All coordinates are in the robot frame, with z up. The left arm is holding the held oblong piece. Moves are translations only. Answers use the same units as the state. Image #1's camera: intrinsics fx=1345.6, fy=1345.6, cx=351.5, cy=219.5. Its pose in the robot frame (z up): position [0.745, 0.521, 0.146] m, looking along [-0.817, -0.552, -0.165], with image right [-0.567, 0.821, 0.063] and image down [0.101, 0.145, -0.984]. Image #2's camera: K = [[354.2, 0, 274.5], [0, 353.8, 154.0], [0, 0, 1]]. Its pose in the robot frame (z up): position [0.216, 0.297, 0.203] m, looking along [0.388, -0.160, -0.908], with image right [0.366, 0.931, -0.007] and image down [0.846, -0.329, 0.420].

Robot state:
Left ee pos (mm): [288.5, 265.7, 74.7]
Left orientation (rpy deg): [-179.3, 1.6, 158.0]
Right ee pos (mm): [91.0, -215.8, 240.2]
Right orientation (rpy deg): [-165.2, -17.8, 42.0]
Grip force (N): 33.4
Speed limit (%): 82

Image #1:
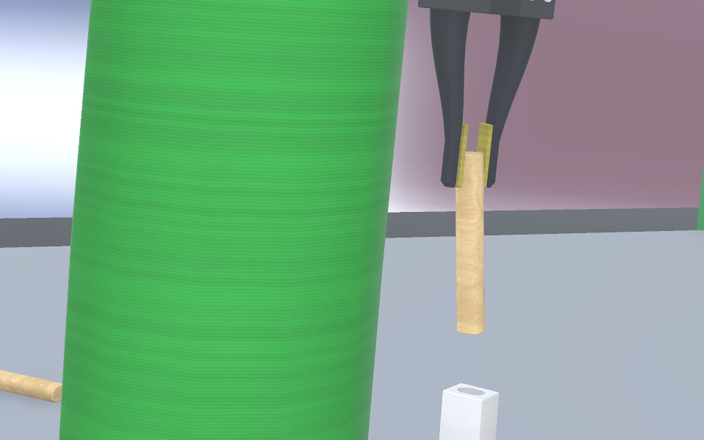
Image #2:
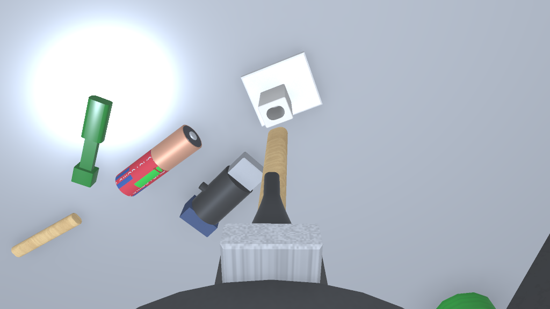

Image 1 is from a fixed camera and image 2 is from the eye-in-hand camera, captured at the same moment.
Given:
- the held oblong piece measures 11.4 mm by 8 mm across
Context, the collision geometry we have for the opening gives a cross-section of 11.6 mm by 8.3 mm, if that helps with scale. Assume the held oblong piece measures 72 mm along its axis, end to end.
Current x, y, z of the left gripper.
[288.5, 265.7, 74.7]
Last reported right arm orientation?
[-165.2, -17.8, 42.0]
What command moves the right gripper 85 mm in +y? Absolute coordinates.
[91.0, -130.8, 240.2]
